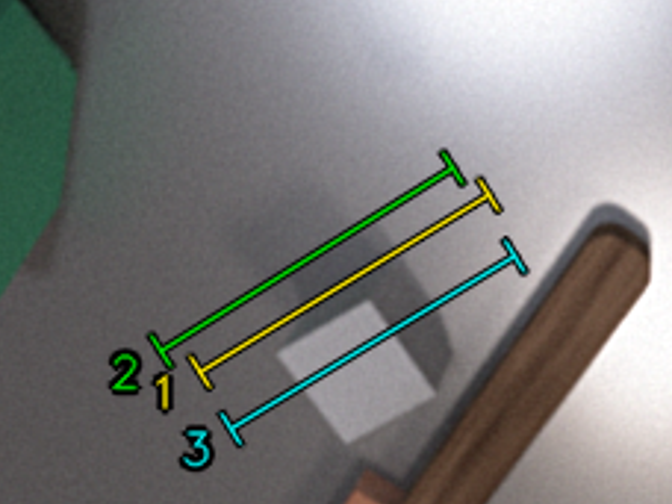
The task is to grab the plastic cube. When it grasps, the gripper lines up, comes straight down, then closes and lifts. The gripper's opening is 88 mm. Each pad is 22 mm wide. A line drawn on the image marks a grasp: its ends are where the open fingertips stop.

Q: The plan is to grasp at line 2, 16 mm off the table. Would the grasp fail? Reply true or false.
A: true
